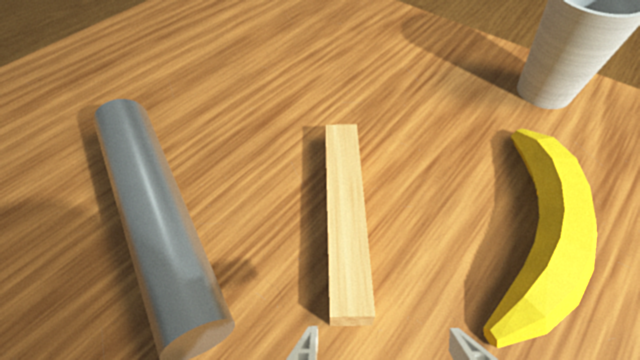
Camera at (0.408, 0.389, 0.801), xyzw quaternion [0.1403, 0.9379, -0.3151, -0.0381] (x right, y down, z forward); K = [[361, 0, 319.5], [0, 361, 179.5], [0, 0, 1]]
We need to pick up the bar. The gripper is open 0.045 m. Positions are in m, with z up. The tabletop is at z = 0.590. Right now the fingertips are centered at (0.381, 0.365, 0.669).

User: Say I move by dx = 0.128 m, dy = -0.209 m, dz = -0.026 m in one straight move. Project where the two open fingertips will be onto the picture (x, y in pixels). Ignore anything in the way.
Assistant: (51, 94) and (116, 93)

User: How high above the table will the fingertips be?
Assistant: 0.053 m

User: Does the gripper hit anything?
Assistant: No.

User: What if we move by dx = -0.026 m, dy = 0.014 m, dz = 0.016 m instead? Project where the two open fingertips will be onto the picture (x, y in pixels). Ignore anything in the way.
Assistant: (411, 343) and (564, 345)

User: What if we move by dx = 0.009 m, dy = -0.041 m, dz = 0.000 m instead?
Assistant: (267, 242) and (378, 243)
